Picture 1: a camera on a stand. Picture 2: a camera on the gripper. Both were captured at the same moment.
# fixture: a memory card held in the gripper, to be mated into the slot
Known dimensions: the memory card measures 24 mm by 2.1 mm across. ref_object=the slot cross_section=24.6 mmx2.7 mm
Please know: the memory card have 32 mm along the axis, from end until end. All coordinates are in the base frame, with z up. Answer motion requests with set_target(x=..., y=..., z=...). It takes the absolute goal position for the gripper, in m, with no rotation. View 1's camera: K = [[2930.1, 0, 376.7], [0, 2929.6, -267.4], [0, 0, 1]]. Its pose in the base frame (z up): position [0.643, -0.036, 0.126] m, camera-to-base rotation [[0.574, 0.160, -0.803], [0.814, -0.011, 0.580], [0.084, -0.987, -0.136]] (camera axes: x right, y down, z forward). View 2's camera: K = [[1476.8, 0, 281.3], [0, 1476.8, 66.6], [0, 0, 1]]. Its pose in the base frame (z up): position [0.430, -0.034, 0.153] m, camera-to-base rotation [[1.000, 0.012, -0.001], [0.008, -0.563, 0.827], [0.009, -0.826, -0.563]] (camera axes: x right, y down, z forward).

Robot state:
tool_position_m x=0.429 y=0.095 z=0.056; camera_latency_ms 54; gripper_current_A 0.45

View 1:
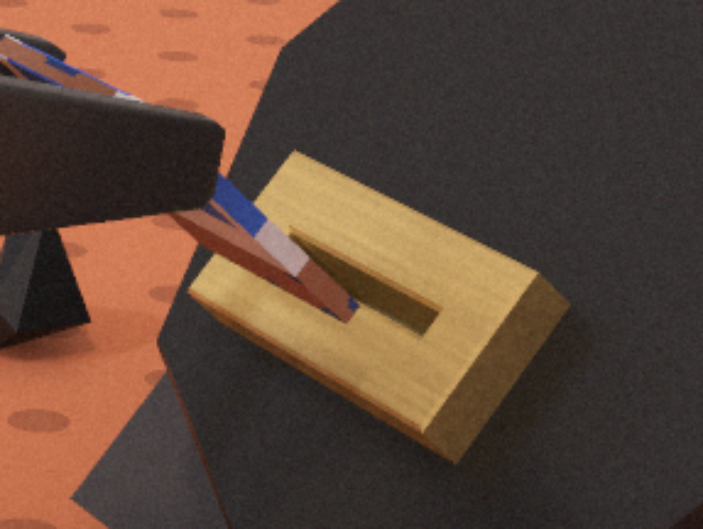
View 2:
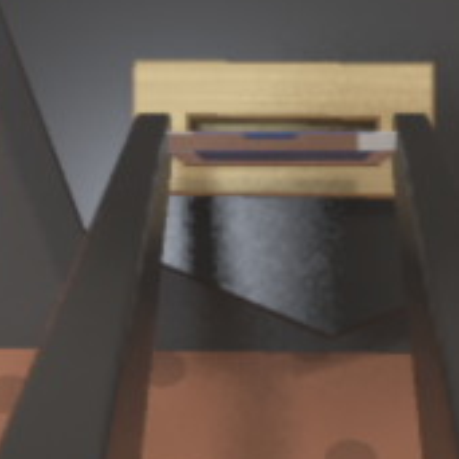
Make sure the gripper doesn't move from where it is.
set_target(x=0.429, y=0.095, z=0.056)
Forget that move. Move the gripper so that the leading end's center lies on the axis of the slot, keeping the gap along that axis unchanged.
set_target(x=0.429, y=0.098, z=0.059)
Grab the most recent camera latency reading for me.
54 ms
